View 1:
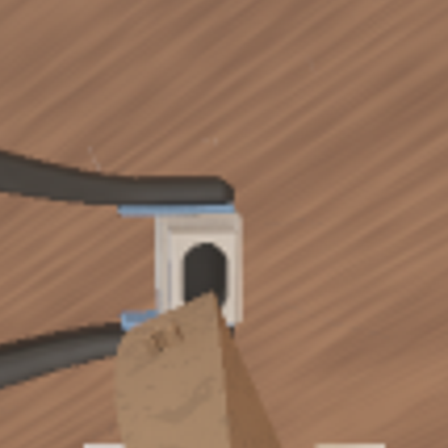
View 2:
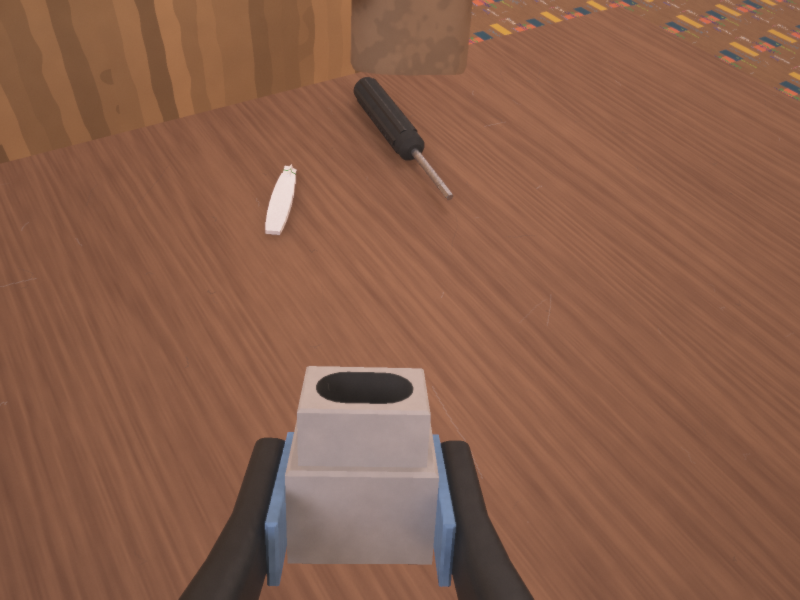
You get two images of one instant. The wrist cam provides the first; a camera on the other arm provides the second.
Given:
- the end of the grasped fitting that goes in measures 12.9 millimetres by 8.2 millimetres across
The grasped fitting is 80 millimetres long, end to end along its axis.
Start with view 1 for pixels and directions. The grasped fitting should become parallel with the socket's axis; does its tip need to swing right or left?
Left
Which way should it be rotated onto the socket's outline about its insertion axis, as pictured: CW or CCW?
CW
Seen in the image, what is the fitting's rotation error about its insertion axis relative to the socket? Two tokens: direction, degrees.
anticlockwise 23
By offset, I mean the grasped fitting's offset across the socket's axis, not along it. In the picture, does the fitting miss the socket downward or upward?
It misses downward in the picture.
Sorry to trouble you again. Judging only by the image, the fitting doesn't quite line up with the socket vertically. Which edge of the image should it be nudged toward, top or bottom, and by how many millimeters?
Top, 4 mm
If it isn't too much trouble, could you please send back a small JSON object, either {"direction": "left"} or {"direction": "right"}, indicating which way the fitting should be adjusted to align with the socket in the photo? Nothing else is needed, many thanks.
{"direction": "right"}
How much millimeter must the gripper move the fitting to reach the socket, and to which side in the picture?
3 mm to the right
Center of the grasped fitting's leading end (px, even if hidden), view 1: (212, 358)
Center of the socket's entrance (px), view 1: (204, 279)
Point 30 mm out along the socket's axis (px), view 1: (223, 316)
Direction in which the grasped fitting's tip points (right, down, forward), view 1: [-0.04, -0.35, 0.94]
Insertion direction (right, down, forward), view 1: [-0.12, -0.34, 0.93]
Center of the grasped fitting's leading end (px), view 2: (409, 70)
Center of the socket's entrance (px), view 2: (364, 387)
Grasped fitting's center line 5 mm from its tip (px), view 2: (411, 19)
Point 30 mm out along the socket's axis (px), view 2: (370, 163)
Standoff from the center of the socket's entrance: 41 mm
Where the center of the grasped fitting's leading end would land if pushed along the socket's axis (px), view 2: (393, 398)
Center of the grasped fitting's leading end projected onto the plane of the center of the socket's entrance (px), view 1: (189, 301)
